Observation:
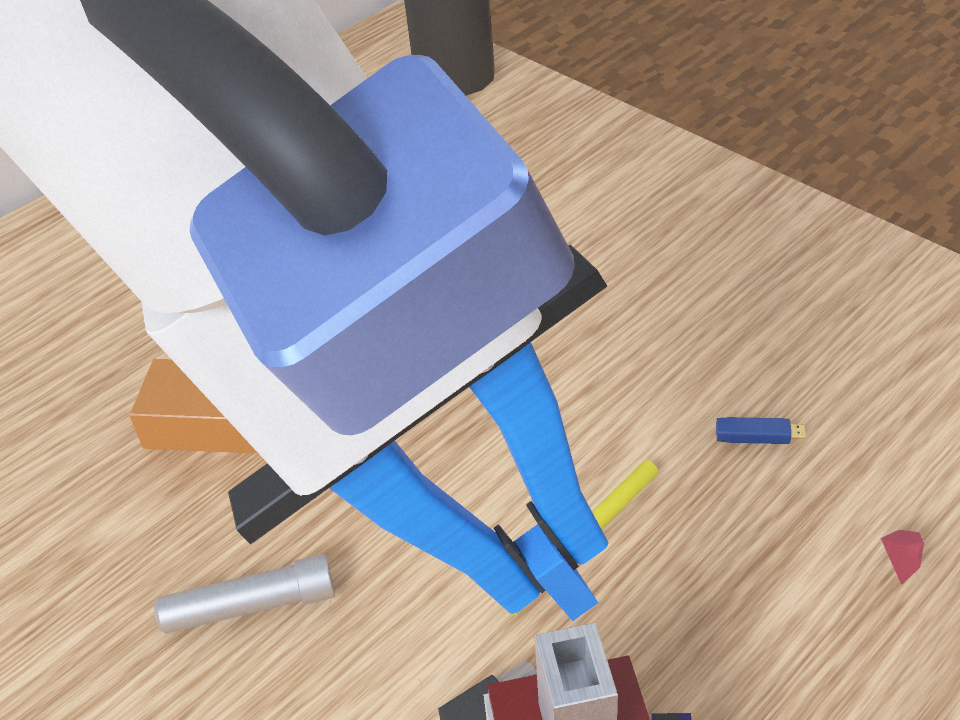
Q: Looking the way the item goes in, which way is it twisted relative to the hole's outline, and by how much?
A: Counterclockwise, 14°
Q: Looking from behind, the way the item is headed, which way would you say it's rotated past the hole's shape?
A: Counterclockwise.
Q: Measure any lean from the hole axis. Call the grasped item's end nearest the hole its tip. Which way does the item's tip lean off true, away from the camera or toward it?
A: Away
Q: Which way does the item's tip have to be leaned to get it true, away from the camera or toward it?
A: Toward
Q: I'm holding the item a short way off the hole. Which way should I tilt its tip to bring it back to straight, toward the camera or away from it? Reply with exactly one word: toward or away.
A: toward
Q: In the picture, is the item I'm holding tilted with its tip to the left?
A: No
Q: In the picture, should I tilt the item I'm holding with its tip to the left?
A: Yes
